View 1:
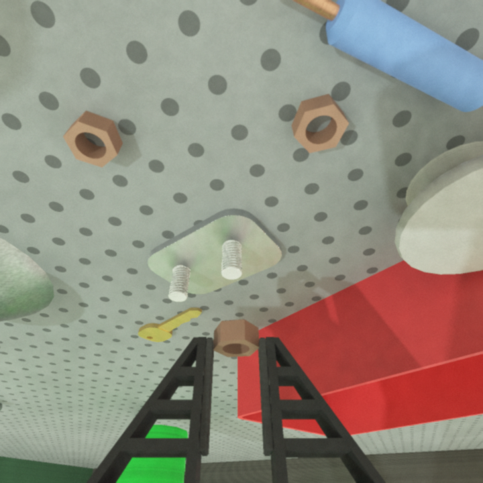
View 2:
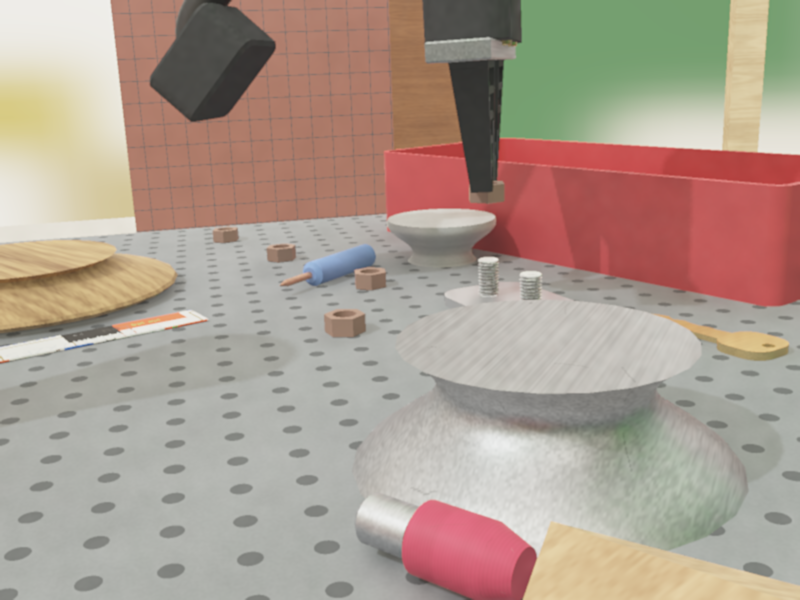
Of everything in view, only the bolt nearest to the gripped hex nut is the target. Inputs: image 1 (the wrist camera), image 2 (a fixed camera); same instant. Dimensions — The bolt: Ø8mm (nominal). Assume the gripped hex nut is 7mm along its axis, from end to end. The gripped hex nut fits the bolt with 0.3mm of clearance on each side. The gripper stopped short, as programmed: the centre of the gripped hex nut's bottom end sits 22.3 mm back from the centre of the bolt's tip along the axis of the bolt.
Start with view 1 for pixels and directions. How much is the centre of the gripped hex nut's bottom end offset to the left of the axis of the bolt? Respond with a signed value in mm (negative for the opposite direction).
-1.7
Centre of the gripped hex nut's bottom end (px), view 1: (236, 328)
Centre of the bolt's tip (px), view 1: (231, 274)
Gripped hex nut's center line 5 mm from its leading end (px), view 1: (236, 343)
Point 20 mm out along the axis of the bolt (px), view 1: (230, 323)
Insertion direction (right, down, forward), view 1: [0.00, -0.74, 0.67]
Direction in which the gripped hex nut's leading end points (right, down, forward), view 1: [0.00, -0.74, 0.67]
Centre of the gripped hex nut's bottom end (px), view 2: (486, 200)
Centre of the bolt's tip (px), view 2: (488, 259)
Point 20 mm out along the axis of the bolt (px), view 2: (488, 207)
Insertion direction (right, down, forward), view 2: [0.04, 0.97, 0.26]
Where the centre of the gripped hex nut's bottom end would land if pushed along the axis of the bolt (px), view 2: (486, 258)
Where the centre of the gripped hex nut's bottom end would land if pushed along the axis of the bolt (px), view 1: (236, 272)
